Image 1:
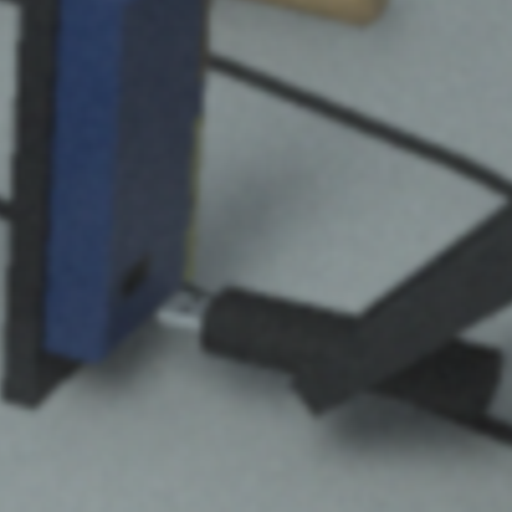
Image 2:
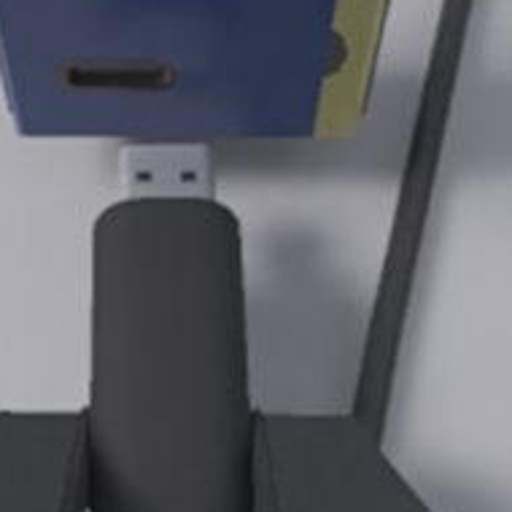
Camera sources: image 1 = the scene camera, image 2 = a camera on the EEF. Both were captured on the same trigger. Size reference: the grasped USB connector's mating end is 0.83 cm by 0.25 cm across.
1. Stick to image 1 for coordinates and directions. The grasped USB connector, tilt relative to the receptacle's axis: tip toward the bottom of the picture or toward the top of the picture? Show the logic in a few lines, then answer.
Tip at (169, 307)
30 mm back along its center line: (369, 355)
If it were straight, that would be at (367, 363)
The difference has a component of 8.5 px toward the top of the picture
At about 7.34 px/mm, that's 8.5 / 7.34 = 1.2 mm
Its tail end leans asin(1.2 / 30) = 2° that way, so its tip points toward the bottom of the picture
Answer: Down

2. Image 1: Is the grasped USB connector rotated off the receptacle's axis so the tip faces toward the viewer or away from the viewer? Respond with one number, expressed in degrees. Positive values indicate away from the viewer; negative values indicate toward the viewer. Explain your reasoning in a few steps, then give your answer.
If it were straight, the grasped USB connector would be seen about 69° from end-on
It's seen about 70° from end-on
Its tail end leans 70 - 69 = 1° away from the viewer, so its tip points toward the viewer
Answer: -1

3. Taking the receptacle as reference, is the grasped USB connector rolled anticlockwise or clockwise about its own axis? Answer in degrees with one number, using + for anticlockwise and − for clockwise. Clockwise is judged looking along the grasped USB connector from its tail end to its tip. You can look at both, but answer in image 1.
-1

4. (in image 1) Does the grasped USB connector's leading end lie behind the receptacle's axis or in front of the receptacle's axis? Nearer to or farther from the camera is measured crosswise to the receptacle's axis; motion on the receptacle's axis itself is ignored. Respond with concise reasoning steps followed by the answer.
Image 1: tip at (169, 307), receptacle at (135, 275)
Image 2: tip at (165, 151), receptacle at (116, 76)
Let g be the gap along the axis, d the offset away from image 1's camera, and s the offset downward in image 1
s ≈ 3.0 mm
In image 1 it looks 5.6 mm out along the axis: 0.93 g + 0.37 d = 5.6
In image 2 it looks 4.5 mm across the axis (right is positive): 0.9 d - 0.43 s = 4.5
Solving: g = 3.5 mm, d = 6.4 mm
Answer: Behind

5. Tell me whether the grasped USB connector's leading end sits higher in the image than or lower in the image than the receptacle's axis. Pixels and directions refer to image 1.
Lower
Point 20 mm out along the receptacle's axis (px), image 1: (267, 312)
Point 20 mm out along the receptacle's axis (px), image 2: (107, 295)
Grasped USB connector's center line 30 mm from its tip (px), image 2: (171, 491)
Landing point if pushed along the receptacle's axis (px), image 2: (166, 116)
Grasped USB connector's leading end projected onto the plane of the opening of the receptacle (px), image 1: (146, 301)

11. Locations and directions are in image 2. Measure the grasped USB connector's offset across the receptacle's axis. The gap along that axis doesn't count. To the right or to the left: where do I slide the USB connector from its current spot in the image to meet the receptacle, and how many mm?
To the left, 4.3 mm

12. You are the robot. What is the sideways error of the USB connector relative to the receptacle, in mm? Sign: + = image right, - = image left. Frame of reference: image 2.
+4.3 mm
